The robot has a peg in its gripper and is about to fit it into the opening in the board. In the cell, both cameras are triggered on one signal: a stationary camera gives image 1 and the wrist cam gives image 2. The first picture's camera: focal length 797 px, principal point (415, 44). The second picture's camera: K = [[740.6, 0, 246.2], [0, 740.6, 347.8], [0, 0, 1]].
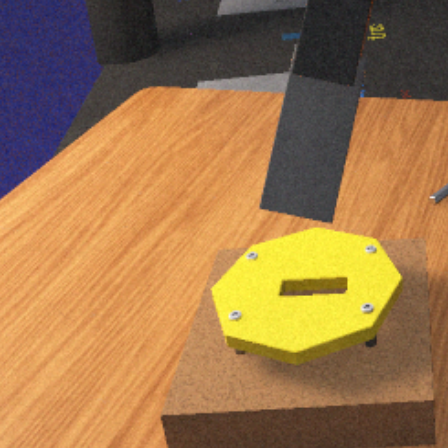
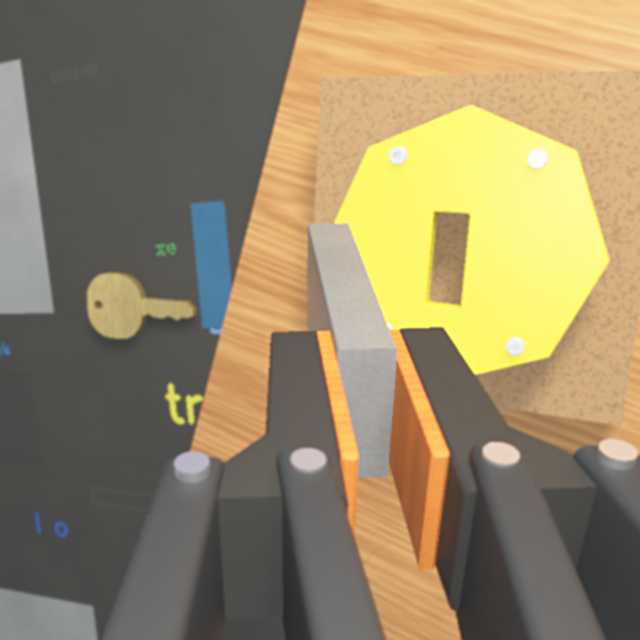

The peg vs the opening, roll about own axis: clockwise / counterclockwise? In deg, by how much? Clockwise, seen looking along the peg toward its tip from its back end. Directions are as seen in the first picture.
0°

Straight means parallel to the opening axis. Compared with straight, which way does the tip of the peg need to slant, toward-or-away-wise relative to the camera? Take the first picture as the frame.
Away from the camera

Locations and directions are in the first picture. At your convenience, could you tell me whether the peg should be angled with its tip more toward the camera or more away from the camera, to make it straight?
Away

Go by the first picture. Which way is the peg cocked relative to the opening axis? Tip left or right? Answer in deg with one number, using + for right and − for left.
-20

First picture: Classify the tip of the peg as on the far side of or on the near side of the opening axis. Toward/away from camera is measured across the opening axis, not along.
Near side

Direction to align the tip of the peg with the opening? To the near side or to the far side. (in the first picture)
Far side
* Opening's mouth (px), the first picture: (314, 285)
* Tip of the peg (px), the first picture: (296, 214)
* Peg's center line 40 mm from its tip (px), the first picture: (320, 107)
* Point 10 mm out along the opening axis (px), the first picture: (311, 265)
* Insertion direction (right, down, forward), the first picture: [0.06, 0.93, 0.37]
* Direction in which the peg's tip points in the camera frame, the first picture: [-0.21, 0.98, -0.08]
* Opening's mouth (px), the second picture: (446, 260)
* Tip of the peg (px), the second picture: (327, 276)
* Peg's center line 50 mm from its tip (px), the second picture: (355, 383)
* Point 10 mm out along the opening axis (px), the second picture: (440, 264)
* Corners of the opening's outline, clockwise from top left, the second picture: (432, 211), (470, 213), (460, 309), (424, 305)
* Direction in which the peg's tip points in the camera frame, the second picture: [-0.01, -0.49, 0.87]
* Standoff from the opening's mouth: 48 mm
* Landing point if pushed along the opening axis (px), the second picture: (379, 257)
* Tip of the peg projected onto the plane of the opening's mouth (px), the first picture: (310, 319)
